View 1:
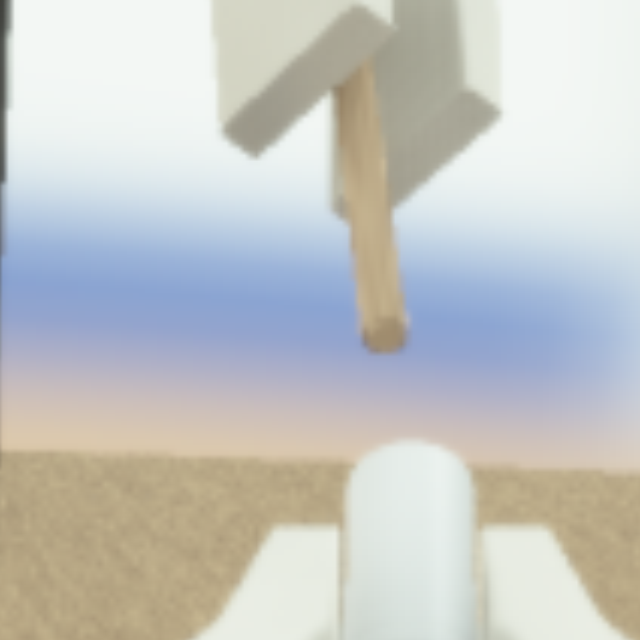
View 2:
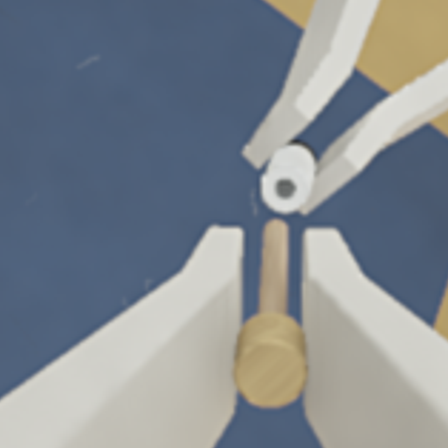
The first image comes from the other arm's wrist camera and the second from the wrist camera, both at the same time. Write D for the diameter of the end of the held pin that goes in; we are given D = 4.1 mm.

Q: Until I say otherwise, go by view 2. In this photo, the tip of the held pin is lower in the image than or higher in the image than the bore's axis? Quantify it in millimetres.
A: Lower, 3.1 mm
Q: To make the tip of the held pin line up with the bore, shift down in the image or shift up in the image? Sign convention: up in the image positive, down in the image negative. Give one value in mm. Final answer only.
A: 3.1
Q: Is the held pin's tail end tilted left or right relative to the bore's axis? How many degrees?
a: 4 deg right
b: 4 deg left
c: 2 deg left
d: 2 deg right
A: a
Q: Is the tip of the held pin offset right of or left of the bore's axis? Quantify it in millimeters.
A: Left, 0.1 mm
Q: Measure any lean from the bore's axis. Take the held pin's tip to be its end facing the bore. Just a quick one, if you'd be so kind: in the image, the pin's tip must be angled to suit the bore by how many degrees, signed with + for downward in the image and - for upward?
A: +3°
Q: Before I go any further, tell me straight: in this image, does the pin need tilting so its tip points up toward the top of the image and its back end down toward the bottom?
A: No
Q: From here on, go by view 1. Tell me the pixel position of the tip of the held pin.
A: (385, 340)
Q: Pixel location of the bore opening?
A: (410, 485)
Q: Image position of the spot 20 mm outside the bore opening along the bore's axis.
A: (410, 322)
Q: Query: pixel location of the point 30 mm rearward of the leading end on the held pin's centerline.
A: (359, 134)
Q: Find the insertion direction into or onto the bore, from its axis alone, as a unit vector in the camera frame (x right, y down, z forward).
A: [0.00, 0.70, -0.72]
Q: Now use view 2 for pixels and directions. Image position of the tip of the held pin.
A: (275, 230)
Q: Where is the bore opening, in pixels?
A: (285, 188)
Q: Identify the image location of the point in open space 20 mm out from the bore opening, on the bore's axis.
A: (276, 212)
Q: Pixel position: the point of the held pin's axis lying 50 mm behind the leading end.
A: (271, 343)
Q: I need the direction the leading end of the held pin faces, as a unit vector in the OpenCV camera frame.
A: [0.00, -0.30, 0.95]
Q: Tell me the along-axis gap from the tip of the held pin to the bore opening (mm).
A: 20.5 mm
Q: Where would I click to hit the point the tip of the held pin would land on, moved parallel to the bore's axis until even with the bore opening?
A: (284, 204)
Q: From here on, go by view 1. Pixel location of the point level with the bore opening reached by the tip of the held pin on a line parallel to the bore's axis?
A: (383, 506)
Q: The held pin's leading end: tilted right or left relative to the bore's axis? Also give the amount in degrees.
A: Right, 5 deg
